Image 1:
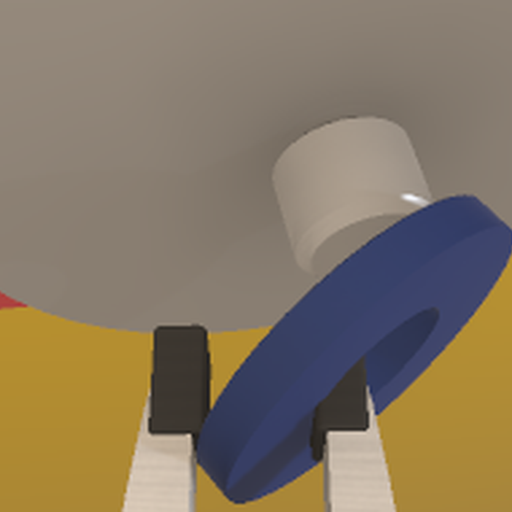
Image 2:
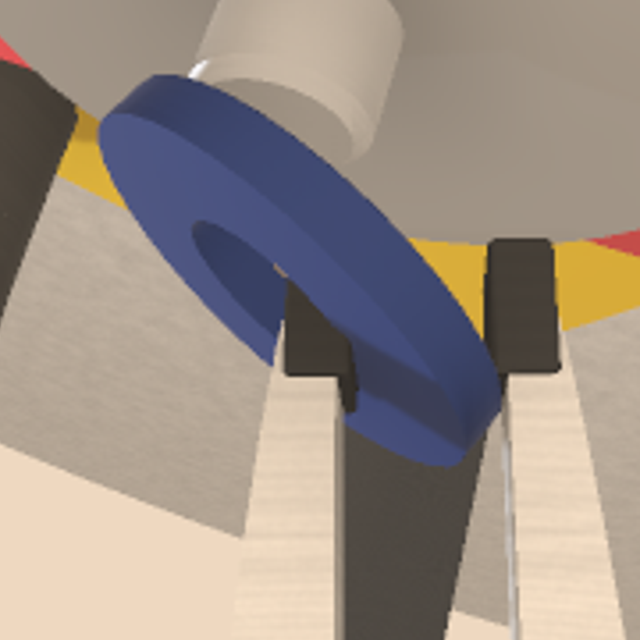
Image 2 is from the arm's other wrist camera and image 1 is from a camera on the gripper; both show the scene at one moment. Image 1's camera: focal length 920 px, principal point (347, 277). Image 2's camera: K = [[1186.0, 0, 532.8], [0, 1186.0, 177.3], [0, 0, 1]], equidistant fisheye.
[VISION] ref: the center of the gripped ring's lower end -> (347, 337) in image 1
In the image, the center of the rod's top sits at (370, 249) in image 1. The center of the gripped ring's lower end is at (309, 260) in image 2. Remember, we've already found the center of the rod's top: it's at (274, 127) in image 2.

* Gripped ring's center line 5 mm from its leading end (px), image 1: (370, 361)
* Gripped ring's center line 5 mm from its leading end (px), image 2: (280, 291)
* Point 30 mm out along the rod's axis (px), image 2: (197, 360)
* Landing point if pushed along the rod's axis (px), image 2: (342, 151)
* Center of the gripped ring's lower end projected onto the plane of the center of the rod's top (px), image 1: (320, 252)

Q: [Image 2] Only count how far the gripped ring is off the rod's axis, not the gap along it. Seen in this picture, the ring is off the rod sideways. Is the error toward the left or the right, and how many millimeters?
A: Toward the right, 8.6 mm

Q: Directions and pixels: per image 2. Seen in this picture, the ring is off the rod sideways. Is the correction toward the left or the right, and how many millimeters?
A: Toward the left, 8.6 mm

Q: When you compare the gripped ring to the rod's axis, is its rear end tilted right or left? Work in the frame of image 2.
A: Left
